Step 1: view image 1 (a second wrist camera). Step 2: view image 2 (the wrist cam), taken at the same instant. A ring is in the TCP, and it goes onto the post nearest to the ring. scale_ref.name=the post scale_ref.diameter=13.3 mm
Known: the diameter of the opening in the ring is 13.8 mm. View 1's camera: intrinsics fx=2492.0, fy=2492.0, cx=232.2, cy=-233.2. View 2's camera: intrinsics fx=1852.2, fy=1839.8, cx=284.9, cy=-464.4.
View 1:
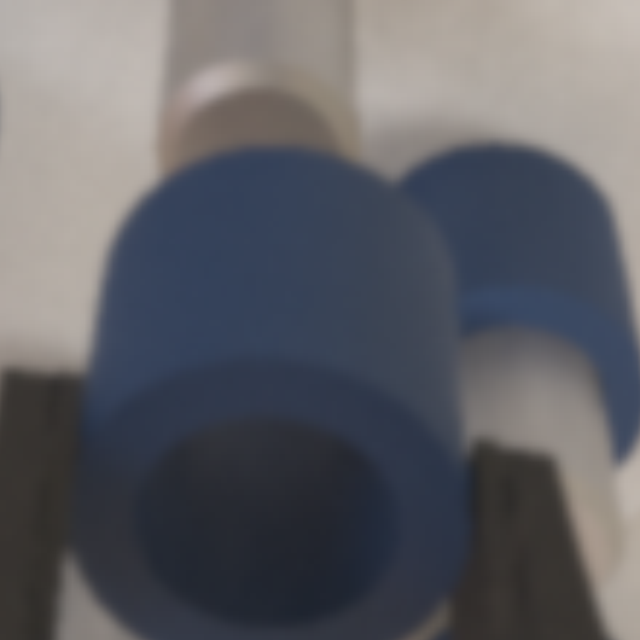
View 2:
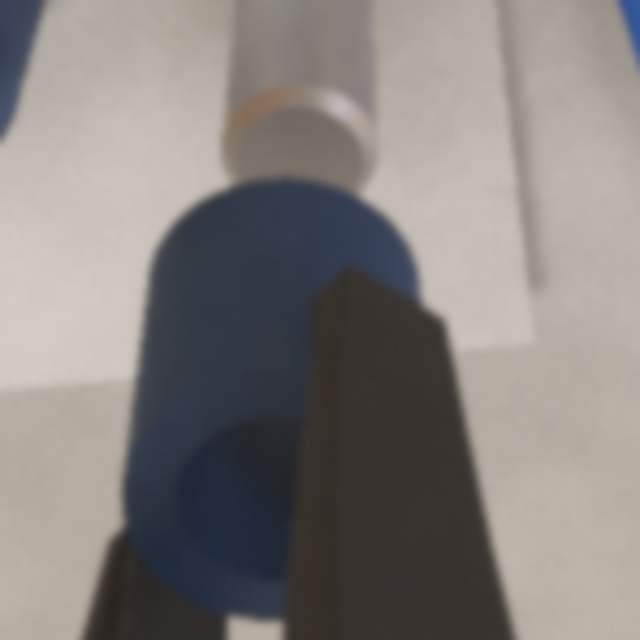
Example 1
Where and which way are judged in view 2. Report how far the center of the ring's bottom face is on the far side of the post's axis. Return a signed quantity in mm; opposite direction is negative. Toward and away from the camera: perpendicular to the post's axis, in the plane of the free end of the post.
1

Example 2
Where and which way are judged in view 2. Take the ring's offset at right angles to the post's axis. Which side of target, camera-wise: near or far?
Far.
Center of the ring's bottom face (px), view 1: (278, 294)
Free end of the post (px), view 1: (257, 159)
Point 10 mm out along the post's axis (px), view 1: (255, 249)
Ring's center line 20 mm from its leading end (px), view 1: (266, 522)
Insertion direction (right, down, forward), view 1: [0.02, -0.40, 0.92]
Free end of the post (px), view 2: (299, 160)
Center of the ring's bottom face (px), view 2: (283, 290)
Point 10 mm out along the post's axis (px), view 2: (296, 242)
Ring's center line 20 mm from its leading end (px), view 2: (279, 498)
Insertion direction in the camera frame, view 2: [0.03, -0.32, 0.95]
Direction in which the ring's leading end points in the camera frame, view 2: [0.01, -0.30, 0.95]
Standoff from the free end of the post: 14 mm
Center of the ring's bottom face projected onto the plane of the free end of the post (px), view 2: (288, 172)
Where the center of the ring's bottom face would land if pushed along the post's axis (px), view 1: (279, 163)
